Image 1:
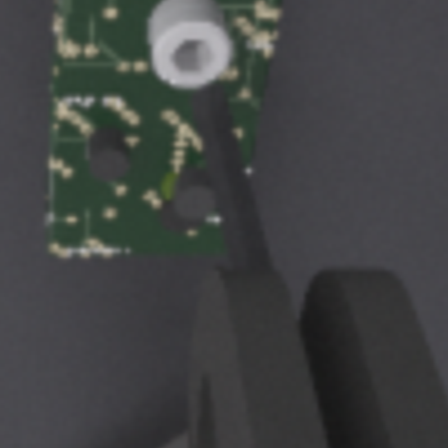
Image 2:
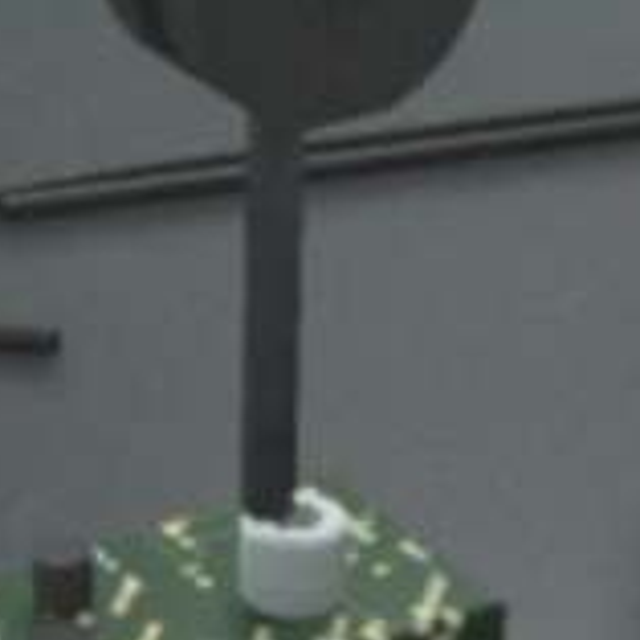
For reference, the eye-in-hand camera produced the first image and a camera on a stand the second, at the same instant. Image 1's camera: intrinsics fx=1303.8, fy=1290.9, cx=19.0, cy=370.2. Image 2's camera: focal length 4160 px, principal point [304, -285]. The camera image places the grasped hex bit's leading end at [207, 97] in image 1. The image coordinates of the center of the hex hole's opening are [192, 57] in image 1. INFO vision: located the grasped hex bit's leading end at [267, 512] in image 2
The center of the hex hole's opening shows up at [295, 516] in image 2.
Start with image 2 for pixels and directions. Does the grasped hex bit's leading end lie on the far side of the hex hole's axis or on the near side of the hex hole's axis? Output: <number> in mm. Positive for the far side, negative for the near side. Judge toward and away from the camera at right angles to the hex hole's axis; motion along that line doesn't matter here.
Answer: -3.1

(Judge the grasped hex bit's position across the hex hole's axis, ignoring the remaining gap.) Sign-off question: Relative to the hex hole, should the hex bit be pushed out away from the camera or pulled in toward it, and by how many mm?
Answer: Out away from the camera, 3.1 mm

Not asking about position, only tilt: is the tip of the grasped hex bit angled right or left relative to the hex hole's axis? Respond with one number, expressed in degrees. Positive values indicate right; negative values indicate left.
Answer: -1

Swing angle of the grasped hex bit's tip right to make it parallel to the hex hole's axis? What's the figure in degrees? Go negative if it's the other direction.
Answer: 1

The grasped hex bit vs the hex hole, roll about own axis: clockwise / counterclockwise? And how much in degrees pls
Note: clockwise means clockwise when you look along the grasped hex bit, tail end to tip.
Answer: Can't tell exactly from this view: somewhere between 24 deg clockwise and 6 deg counterclockwise. A closer look or another angle would help.
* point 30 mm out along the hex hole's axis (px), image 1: [231, 265]
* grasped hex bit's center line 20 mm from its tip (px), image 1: [242, 231]
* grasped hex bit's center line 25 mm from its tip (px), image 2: [275, 179]
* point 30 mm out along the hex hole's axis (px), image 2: [295, 113]
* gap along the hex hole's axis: 2.0 mm
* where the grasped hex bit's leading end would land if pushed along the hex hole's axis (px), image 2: [267, 539]
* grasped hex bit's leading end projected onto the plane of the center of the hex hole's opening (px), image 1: [205, 85]

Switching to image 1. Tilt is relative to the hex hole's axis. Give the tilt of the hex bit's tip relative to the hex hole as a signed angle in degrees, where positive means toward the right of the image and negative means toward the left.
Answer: -2°

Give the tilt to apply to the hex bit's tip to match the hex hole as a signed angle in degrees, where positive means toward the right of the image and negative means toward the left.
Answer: +2°
